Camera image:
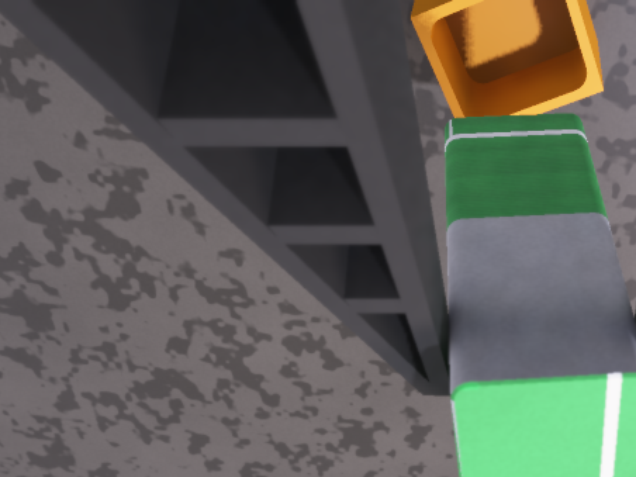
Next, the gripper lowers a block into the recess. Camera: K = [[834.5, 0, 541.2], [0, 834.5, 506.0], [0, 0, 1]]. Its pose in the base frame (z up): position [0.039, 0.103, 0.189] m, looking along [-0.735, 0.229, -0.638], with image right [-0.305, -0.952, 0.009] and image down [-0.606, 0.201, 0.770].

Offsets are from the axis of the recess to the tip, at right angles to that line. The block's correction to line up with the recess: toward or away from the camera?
Toward
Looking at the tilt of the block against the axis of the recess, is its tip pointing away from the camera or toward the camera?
away
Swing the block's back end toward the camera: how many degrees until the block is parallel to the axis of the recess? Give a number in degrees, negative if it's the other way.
-1.8
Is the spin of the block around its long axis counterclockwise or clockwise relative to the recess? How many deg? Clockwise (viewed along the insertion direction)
clockwise, 19.8°
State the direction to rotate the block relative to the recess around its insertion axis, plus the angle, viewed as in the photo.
counterclockwise, 19.8°
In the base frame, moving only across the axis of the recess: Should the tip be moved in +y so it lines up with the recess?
no
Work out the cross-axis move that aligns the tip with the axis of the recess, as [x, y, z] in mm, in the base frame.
[8.3, -1.7, 0.0]
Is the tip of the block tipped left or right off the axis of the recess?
left
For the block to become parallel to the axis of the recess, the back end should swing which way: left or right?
left
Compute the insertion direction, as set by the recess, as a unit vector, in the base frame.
[0.00, 0.00, -1.00]
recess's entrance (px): (510, 55)
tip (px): (514, 167)
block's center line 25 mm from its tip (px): (525, 244)
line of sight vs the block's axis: 26.8°
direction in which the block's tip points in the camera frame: [-0.09, -0.75, 0.66]
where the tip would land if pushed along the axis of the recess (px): (516, 100)
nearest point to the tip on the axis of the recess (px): (507, 120)
